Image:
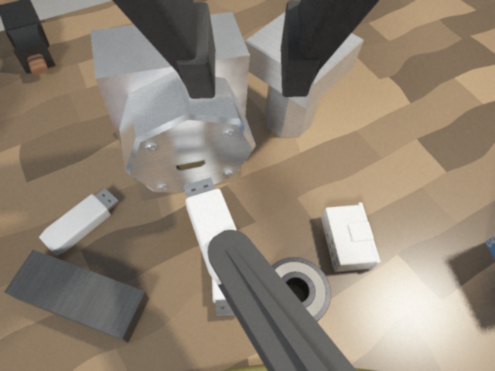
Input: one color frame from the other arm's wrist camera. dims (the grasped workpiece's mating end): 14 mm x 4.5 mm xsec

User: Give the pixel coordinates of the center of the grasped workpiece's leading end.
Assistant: (197, 183)
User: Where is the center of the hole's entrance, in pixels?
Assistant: (190, 165)
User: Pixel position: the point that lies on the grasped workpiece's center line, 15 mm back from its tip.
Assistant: (206, 208)
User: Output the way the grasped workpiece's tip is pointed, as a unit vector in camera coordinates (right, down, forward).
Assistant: [-0.36, -0.79, 0.49]
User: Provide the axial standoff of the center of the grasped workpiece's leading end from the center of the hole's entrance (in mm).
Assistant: 10 mm
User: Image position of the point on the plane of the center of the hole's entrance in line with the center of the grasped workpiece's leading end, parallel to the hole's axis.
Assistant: (193, 166)
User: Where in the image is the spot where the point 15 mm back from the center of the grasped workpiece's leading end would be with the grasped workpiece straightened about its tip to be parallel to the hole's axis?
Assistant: (203, 210)
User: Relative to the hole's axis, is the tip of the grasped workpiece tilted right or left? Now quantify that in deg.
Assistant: left, 5.8°
